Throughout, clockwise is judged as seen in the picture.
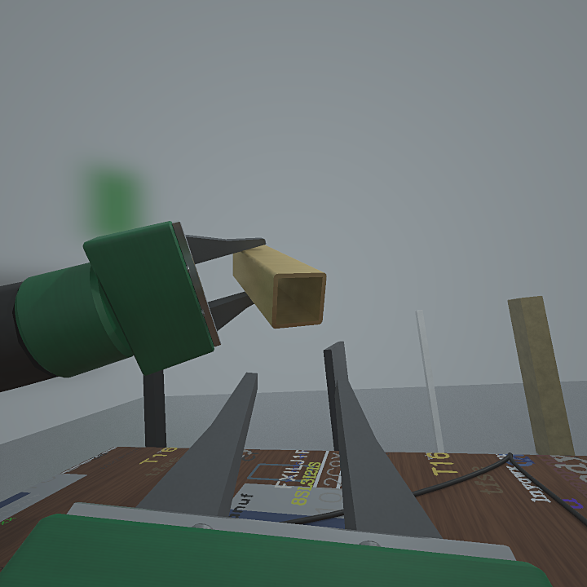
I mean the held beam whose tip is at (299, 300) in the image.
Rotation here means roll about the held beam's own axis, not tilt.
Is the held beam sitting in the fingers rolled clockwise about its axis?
Yes
